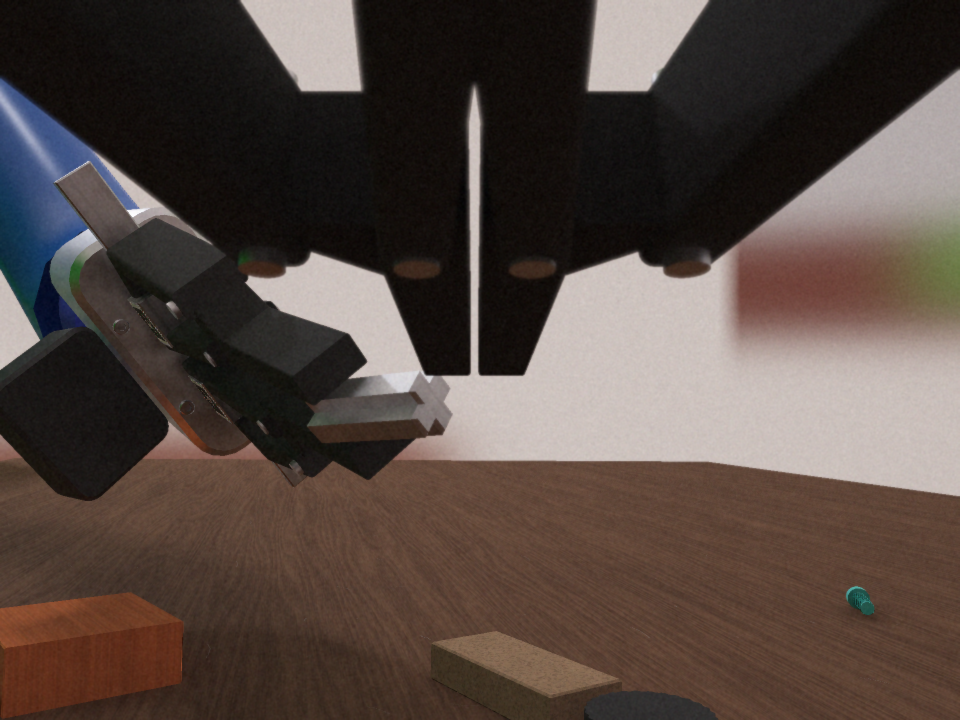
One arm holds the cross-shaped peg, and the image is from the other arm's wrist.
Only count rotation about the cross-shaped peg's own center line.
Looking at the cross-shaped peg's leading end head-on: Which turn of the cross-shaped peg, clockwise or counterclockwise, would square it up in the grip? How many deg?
8° clockwise
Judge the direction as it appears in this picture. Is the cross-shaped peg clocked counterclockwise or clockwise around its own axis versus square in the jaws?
Counterclockwise
